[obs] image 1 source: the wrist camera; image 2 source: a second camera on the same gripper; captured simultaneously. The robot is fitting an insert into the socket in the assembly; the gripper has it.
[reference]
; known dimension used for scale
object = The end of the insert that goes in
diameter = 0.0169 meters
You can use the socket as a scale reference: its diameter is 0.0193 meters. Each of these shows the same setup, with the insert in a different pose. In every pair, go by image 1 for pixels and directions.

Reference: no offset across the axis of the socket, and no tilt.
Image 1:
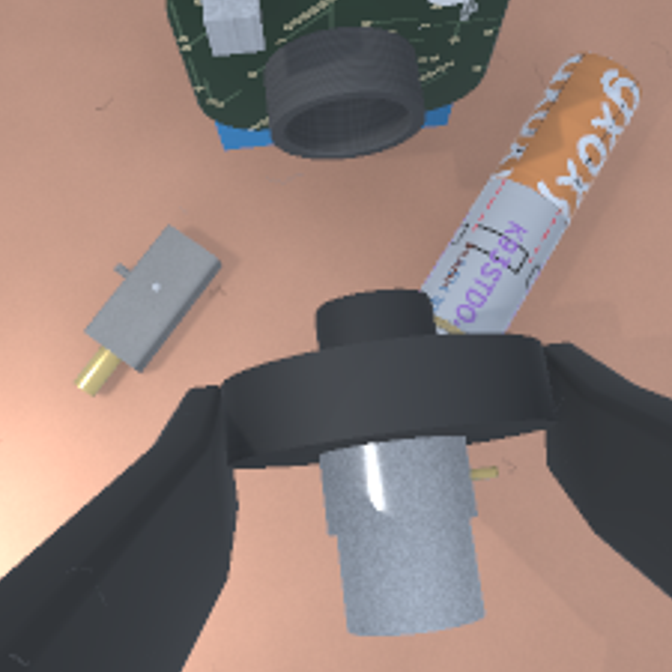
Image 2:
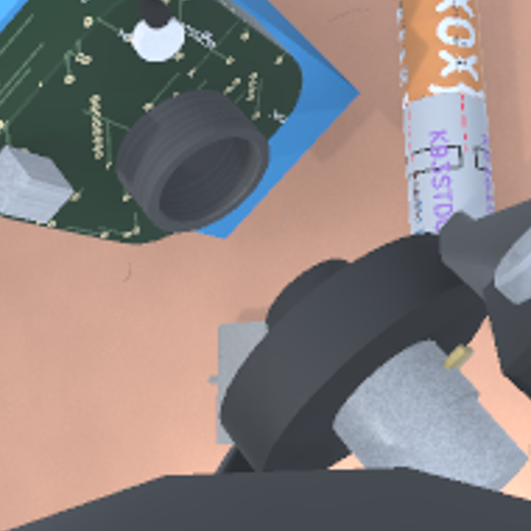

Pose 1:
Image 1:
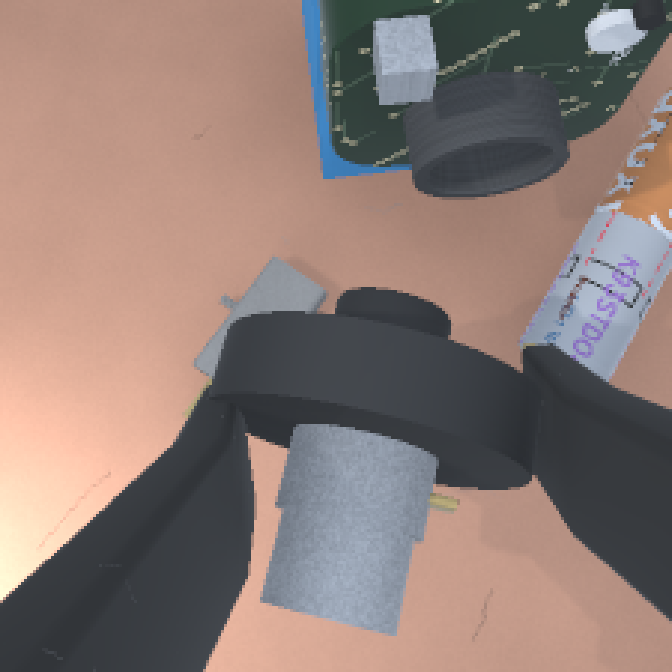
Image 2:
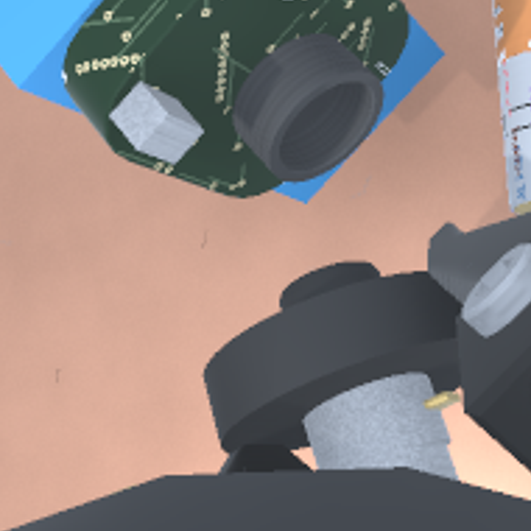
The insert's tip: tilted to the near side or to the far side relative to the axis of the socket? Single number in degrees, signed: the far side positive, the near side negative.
9
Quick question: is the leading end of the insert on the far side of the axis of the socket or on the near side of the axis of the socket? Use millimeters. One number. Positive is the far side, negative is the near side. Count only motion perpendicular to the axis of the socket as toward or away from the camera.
-3
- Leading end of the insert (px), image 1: (394, 309)
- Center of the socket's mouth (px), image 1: (490, 170)

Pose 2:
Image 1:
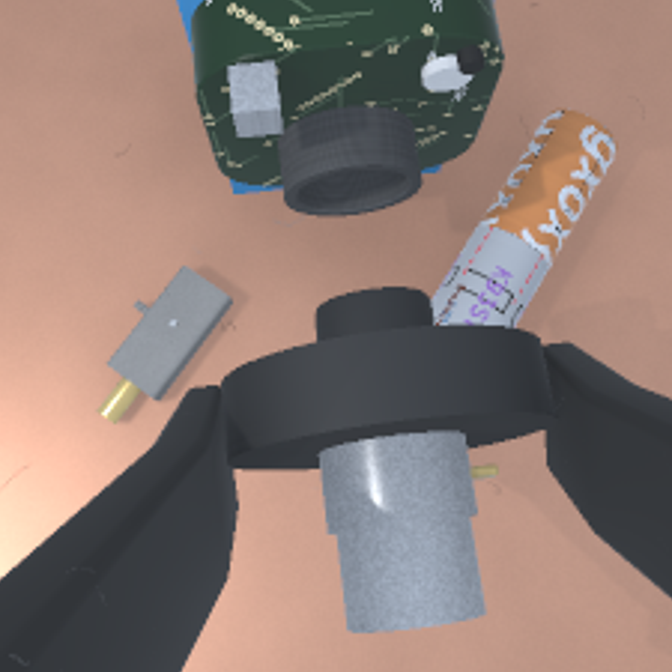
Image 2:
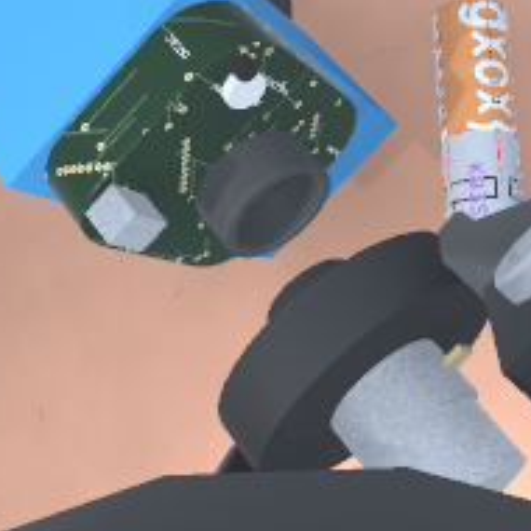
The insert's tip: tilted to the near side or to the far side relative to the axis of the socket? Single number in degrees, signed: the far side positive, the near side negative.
3
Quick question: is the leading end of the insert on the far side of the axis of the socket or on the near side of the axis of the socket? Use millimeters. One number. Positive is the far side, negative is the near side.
-18
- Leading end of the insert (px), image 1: (372, 304)
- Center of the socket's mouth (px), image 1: (353, 192)
